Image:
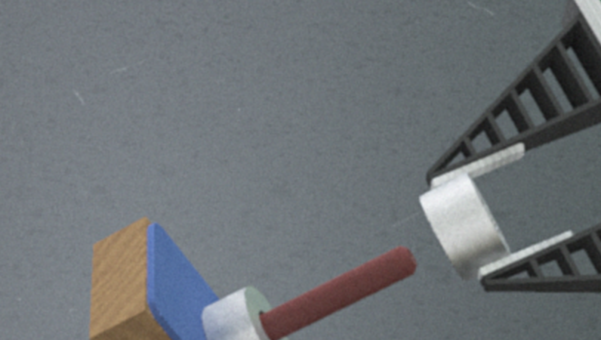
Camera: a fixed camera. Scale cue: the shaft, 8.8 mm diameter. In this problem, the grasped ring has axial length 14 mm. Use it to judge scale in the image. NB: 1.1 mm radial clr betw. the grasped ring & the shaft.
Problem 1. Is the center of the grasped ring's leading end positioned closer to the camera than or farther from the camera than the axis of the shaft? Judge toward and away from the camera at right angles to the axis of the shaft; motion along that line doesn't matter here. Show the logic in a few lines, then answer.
Leading end at [442, 239], shaft at [412, 257]
Gap along the axis ≈ 8.2 mm
Pushed straight on, it lands at [414, 253]
Its miss has a component of 4.1 px farther from the camera
Scale that way ≈ 0.72 px/mm
Offset = 4.1 / 0.72 = 5.7 mm
Final answer: Farther
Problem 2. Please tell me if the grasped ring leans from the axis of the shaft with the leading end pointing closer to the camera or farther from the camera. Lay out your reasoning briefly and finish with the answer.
If it were straight, the grasped ring would be seen about 80° from end-on
It's seen about 86° from end-on
Its rear end leans 86 - 80 = 6° farther from the camera, so its leading end points closer to the camera
Final answer: Closer
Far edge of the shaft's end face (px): [414, 256]
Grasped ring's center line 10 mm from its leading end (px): [475, 222]
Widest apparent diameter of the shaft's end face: 20 px
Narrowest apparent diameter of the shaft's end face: 4 px
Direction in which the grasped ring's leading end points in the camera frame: [-0.83, 0.45, 0.32]
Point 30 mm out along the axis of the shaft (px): [514, 207]
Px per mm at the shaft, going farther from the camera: 0.7
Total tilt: 6 degrees
